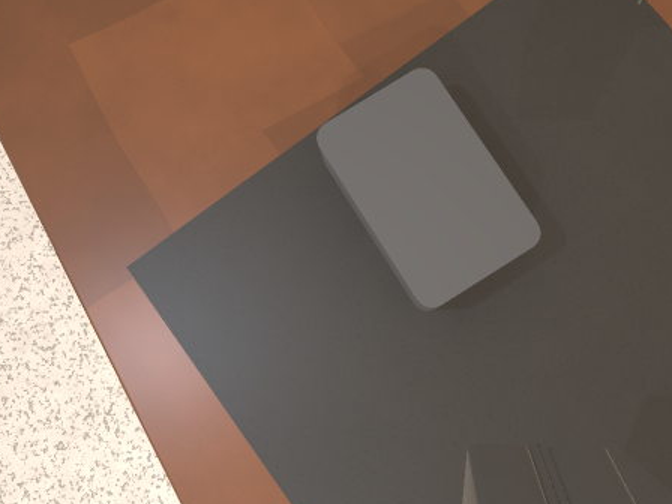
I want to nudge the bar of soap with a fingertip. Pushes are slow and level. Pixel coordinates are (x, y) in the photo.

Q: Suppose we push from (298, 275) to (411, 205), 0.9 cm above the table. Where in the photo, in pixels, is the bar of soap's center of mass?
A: (424, 192)

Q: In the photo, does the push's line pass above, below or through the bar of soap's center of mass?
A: Through it

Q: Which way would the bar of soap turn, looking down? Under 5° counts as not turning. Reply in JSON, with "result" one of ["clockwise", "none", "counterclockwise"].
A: {"result": "none"}
